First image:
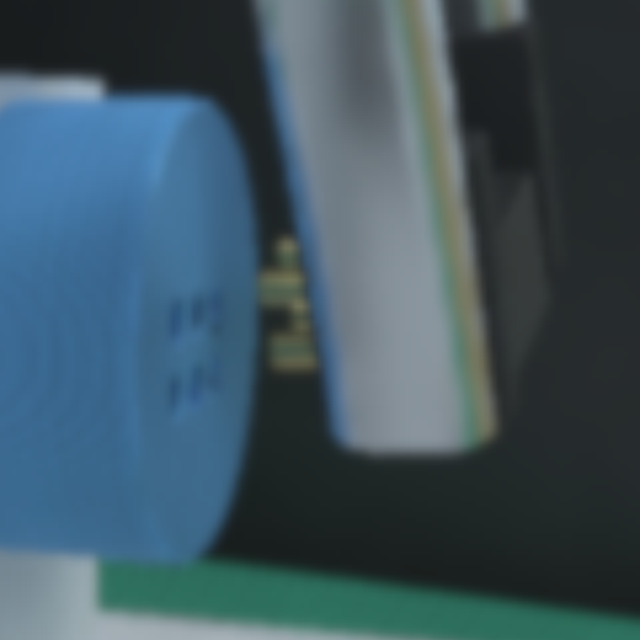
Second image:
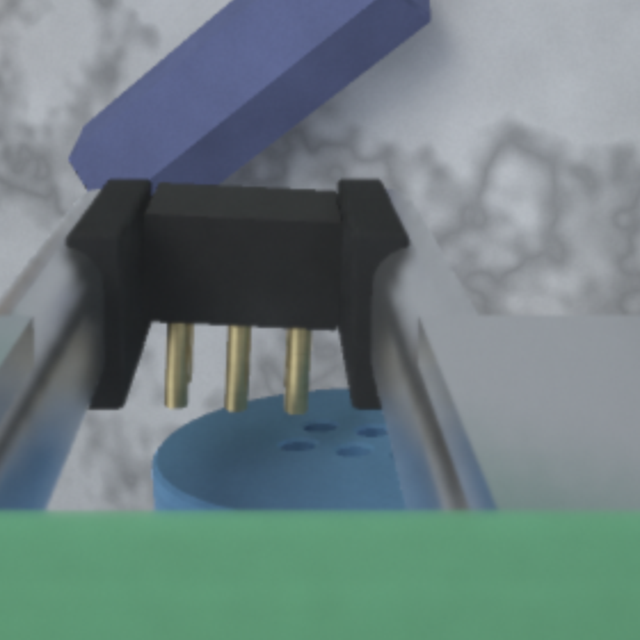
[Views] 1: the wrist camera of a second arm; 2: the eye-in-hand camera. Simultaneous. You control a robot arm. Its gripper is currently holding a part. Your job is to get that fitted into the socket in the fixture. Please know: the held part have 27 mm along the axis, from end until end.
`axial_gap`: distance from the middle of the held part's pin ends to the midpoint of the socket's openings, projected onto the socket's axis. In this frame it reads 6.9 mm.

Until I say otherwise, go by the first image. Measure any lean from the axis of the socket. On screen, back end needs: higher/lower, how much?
Lower, 3°
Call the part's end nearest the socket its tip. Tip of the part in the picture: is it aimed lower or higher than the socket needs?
lower
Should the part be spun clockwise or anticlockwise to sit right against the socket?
clockwise
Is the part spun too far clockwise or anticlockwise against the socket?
anticlockwise
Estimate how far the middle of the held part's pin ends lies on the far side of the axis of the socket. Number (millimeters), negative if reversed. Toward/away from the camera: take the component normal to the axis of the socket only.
15.0
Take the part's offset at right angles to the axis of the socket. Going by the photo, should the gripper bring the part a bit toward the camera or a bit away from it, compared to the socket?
A bit toward the camera, 15.0 mm.
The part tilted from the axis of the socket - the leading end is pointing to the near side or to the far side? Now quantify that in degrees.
far side, 9 degrees
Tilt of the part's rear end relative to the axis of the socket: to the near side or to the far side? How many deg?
near side, 9 degrees
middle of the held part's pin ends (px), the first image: (290, 287)
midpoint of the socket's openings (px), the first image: (197, 351)
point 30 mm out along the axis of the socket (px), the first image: (467, 366)
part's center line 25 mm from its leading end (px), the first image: (497, 286)
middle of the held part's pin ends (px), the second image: (237, 394)
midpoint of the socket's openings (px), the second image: (363, 439)
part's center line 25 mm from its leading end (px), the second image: (245, 217)
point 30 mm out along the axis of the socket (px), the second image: (351, 220)
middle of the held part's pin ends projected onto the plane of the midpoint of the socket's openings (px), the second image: (240, 444)
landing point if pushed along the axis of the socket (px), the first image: (233, 284)
